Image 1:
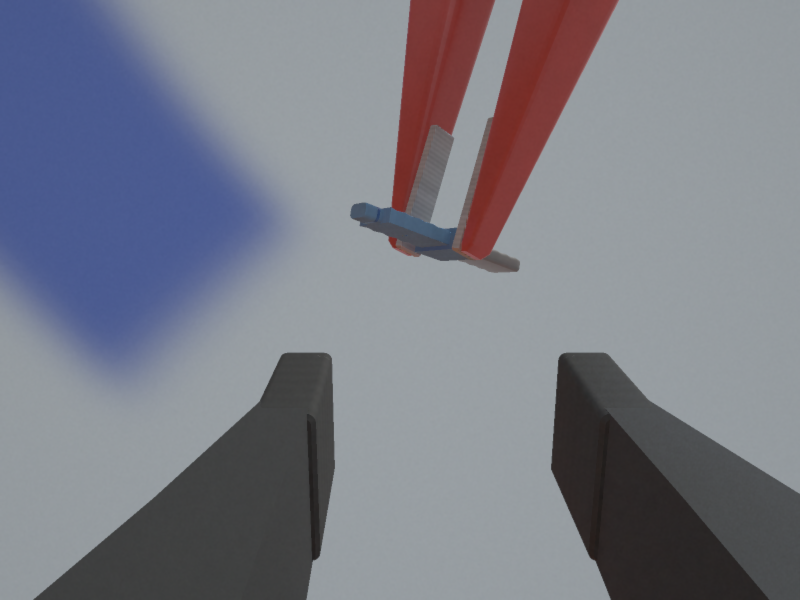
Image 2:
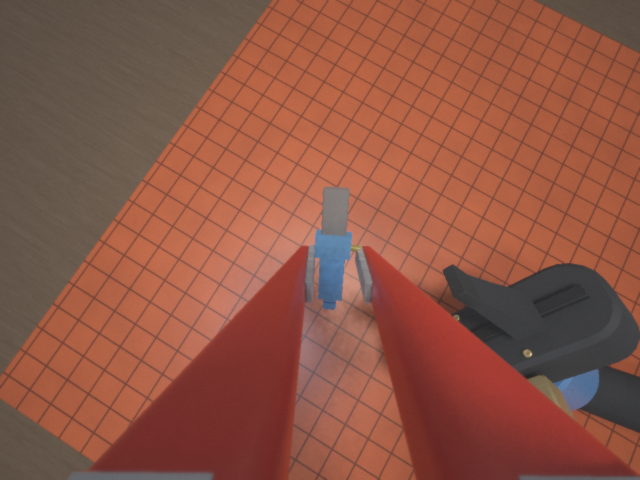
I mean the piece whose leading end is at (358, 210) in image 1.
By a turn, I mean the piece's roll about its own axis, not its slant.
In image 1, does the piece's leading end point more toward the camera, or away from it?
Toward
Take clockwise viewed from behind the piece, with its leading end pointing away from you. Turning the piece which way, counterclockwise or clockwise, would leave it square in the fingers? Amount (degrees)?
Counterclockwise, 5°
